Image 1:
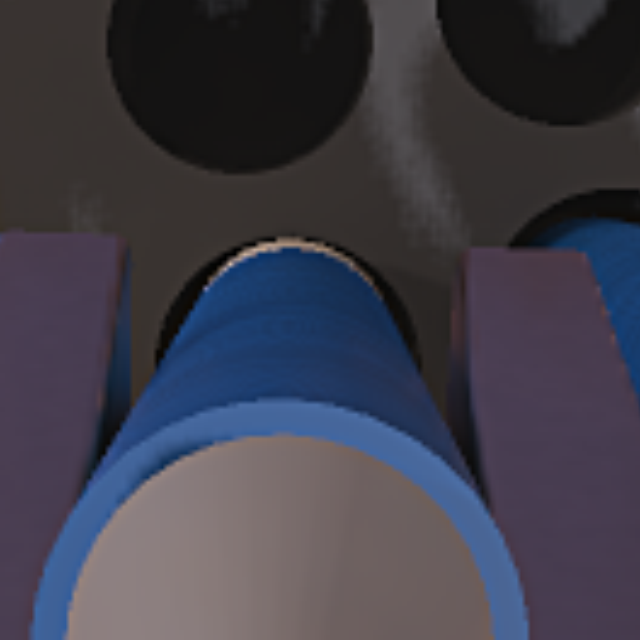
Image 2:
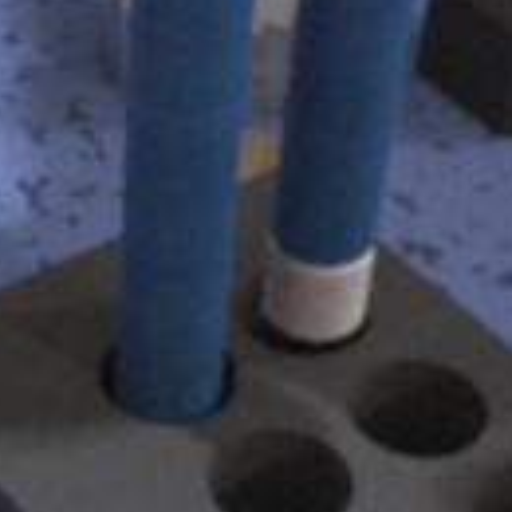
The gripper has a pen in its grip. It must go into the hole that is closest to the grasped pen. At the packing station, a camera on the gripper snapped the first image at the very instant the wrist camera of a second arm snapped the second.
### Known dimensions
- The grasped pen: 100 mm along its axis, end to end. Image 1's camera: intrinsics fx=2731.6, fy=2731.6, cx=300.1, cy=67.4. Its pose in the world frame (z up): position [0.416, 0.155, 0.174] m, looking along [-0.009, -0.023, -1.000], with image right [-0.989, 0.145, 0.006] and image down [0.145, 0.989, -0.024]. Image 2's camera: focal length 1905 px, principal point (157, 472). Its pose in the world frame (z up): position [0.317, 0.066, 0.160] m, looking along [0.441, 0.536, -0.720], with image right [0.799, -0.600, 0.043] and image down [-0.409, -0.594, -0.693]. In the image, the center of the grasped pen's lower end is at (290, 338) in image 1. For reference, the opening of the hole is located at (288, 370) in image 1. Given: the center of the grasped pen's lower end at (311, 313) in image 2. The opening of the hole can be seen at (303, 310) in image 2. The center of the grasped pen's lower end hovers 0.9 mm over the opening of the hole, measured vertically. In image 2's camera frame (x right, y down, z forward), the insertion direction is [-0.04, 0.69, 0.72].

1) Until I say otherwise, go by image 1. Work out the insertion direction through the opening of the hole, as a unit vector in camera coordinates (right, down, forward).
[-0.01, 0.02, 1.00]

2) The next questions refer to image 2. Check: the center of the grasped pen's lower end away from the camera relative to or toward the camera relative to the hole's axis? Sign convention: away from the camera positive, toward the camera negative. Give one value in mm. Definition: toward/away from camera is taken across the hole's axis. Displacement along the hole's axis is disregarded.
-1

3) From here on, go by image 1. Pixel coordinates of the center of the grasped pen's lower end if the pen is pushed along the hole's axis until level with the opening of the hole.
(290, 337)

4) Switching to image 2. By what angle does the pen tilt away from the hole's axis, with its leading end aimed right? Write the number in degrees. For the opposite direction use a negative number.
0

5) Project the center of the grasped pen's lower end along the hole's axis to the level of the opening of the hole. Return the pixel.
(311, 320)

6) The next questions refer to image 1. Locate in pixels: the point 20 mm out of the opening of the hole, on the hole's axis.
(288, 410)

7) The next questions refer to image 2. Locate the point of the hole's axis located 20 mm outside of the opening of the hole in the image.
(325, 143)

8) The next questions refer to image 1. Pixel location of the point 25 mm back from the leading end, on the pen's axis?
(289, 384)
